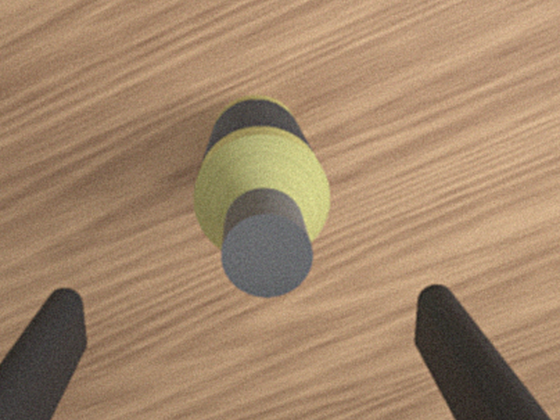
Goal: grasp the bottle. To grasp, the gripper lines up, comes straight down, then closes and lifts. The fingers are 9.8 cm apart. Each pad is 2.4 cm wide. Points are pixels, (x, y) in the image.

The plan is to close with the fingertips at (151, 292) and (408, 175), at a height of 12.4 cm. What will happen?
It's held firmly, and lifts cleanly.
